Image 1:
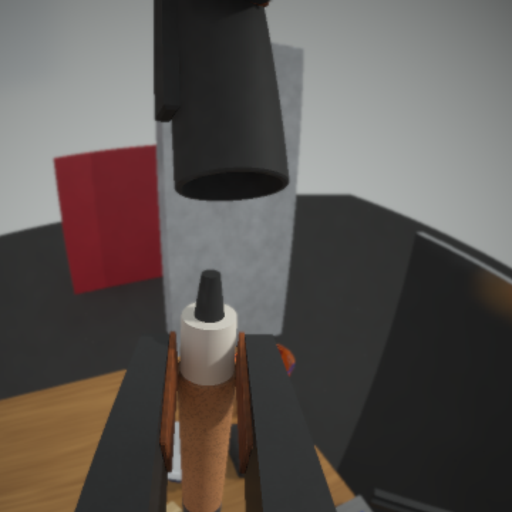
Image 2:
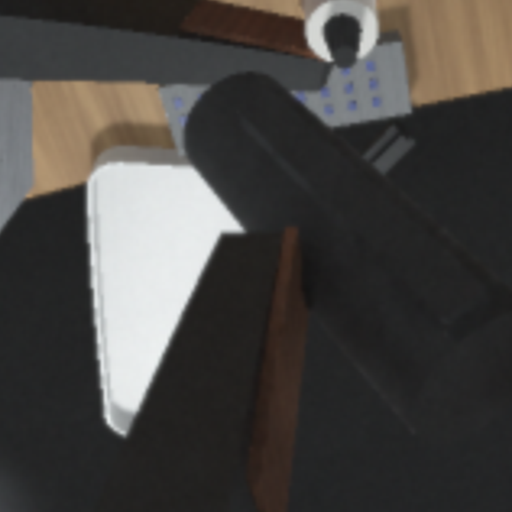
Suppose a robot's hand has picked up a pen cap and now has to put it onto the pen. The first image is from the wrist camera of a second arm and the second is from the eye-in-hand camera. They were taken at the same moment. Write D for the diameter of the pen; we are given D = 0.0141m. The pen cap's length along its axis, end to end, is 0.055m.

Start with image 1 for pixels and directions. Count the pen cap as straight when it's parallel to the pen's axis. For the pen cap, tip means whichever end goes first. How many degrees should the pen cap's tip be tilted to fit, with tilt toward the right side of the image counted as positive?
-7°

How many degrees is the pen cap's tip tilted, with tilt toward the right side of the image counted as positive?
7°

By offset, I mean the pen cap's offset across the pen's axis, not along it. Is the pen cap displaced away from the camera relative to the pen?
No

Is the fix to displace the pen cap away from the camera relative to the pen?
Yes

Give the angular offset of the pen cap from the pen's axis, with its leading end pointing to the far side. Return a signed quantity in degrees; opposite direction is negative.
-28

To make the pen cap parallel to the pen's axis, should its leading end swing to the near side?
No
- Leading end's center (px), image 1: [232, 187]
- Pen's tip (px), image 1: [211, 273]
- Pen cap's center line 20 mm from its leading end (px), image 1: [222, 77]
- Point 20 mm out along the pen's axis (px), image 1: [215, 181]
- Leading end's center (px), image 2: [237, 126]
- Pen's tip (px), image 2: [344, 57]
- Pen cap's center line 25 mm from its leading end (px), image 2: [325, 218]
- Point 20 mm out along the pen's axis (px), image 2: [351, 120]
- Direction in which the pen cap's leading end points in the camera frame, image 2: [-0.58, -0.56, 0.59]
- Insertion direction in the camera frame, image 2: [-0.12, -0.66, 0.74]
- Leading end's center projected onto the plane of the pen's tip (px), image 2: [246, 56]
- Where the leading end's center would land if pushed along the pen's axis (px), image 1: [224, 313]
